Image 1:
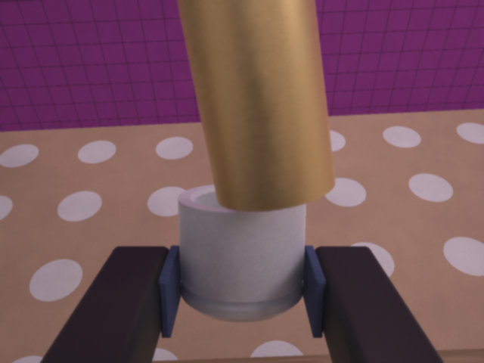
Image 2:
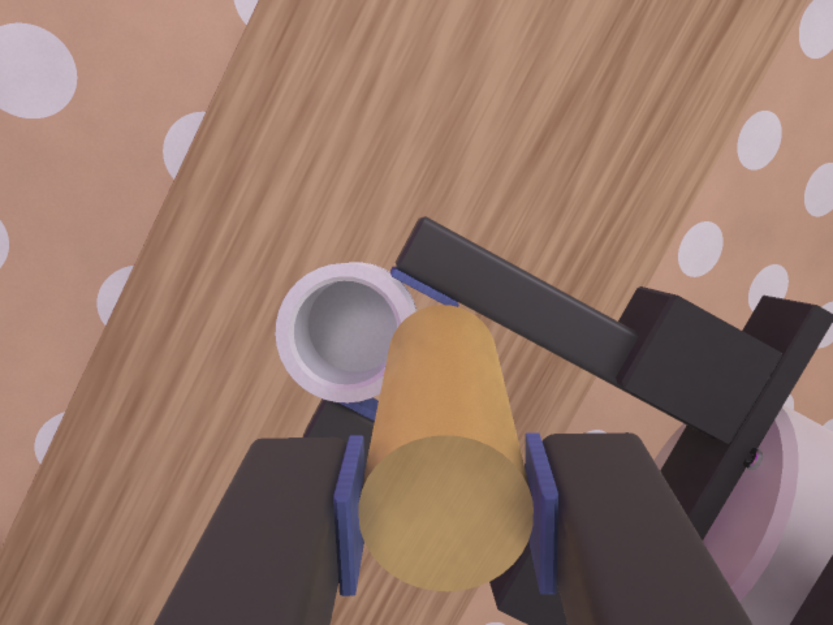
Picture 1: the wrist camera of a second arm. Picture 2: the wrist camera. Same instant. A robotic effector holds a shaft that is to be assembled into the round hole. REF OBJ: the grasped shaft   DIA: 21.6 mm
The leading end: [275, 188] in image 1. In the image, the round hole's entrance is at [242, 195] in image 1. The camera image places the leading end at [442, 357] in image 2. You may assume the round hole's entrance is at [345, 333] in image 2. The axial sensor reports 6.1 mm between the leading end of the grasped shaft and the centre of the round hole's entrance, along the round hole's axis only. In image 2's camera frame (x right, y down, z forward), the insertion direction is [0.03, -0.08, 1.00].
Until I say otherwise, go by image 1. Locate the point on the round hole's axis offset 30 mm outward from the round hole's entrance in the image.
[242, 60]
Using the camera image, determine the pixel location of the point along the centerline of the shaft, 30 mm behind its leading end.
[247, 15]
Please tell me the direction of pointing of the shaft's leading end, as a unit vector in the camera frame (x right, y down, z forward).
[0.17, 0.94, 0.29]
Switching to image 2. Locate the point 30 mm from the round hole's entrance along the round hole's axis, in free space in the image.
[322, 352]
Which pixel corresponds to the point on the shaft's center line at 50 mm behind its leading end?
[444, 478]
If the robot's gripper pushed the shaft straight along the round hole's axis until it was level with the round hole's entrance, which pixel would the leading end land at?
[442, 353]
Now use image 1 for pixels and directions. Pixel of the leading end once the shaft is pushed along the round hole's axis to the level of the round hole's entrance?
[274, 220]
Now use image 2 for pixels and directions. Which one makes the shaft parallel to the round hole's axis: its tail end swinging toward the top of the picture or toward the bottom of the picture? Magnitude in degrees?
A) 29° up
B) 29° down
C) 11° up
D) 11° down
C
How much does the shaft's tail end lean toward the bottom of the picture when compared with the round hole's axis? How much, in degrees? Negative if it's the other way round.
11
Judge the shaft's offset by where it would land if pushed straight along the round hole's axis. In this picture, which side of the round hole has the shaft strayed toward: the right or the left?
It has strayed toward the right.
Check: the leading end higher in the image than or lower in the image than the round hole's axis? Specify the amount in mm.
Lower, 4 mm
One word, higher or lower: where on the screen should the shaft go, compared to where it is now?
higher
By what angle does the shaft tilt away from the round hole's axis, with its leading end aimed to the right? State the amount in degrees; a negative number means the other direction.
0
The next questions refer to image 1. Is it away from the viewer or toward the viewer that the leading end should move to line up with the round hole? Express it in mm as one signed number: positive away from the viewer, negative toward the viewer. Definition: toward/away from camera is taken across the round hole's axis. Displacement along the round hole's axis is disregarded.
19
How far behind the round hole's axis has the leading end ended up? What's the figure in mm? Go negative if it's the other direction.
-19
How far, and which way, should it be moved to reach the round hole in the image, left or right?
7 mm left
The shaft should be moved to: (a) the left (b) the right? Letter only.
a
